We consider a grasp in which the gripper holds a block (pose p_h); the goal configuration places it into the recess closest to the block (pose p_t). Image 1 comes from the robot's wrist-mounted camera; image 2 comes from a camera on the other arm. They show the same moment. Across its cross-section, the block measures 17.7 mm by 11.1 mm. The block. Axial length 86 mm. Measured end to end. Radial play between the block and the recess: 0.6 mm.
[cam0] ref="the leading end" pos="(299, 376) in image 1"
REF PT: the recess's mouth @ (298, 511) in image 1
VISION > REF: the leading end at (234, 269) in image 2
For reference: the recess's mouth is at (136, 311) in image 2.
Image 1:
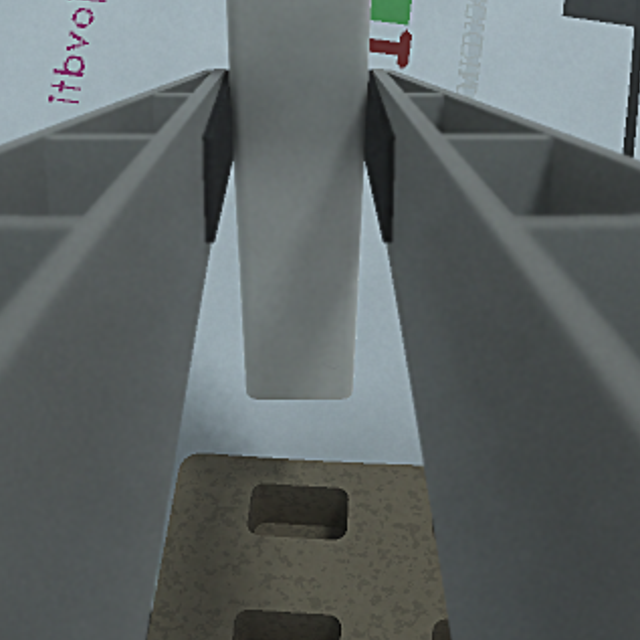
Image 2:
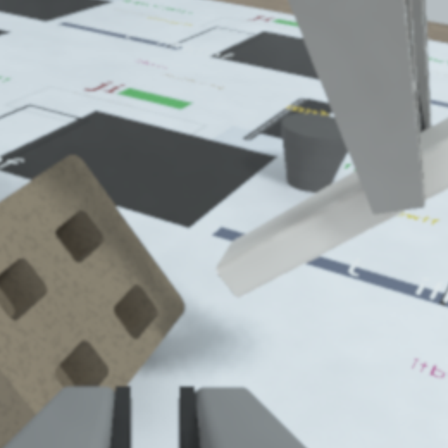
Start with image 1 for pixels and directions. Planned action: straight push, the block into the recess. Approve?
No. Twist the block 4 deg clockwise, as seen from its rear end. Shift the block 3.4 mm to the near side. Then push it straight in.
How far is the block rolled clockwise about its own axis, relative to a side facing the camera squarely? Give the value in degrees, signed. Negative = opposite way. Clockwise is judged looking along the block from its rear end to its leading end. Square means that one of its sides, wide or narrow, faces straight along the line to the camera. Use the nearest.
0
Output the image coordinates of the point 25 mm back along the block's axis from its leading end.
(299, 269)
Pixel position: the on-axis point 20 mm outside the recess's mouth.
(298, 450)
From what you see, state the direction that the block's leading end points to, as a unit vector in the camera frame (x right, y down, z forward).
[0.00, 0.82, 0.58]
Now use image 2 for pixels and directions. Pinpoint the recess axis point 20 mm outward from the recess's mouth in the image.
(184, 284)
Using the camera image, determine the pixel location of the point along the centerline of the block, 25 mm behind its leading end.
(307, 230)
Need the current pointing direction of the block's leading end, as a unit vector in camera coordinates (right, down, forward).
[-0.71, 0.40, 0.58]
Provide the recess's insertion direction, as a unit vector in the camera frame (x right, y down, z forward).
[-0.71, 0.40, 0.58]
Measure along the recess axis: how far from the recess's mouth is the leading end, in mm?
36.5 mm
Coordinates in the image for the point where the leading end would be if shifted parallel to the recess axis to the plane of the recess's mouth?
(142, 320)
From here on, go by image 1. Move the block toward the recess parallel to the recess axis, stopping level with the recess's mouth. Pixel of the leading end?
(299, 496)
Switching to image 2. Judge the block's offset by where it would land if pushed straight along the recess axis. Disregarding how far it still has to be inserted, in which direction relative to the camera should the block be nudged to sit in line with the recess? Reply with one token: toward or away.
toward
